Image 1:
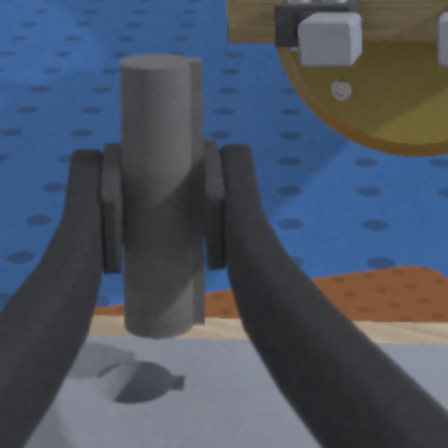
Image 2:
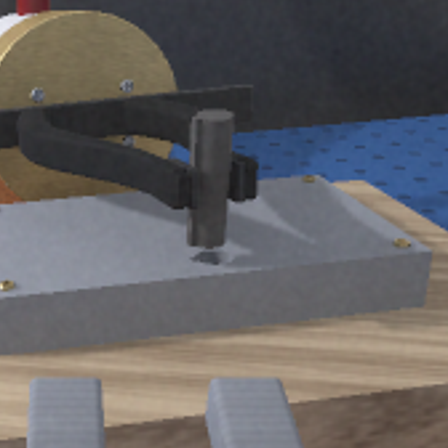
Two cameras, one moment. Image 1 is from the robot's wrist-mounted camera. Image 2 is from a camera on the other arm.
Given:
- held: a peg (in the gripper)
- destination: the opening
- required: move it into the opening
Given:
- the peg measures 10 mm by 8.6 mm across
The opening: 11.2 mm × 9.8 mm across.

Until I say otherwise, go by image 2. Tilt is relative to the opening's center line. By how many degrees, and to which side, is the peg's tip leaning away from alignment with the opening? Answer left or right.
1.6 degrees, left

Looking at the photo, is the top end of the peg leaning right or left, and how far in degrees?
Right, 1.6°

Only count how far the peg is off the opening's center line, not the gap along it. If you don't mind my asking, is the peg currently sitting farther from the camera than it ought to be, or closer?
closer

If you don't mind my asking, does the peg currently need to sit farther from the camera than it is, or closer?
farther

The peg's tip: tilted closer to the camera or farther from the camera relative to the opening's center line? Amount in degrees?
farther, 4.3°

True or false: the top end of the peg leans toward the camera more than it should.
True

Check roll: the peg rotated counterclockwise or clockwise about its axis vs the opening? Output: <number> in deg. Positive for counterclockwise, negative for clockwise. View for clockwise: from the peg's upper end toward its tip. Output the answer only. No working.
13.1

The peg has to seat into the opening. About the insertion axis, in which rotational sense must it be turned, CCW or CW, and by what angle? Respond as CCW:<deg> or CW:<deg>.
CW:13.1
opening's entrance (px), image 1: (133, 381)
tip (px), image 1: (158, 324)
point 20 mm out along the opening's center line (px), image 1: (129, 229)
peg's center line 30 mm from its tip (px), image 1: (155, 88)
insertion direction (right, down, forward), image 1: [0.01, 0.98, 0.20]
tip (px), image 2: (208, 241)
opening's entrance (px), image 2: (214, 257)
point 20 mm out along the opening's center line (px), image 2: (216, 184)
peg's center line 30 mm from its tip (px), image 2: (214, 128)
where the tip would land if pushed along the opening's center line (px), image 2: (207, 262)
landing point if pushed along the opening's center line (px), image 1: (159, 368)
